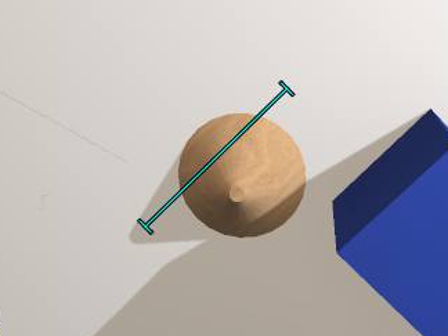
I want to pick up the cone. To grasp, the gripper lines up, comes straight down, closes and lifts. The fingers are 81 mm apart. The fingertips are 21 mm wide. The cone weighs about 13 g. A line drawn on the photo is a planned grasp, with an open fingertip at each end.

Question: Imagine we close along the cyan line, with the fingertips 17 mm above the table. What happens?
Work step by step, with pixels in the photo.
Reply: Open fingertips: (145, 226) and (286, 88)
Way in: clear.
The fingers overlap it by 7 mm from their tips.
They meet a corner or a slope.
That's too steep for friction to hold.
Answer: It slips out of the fingers as they lift.
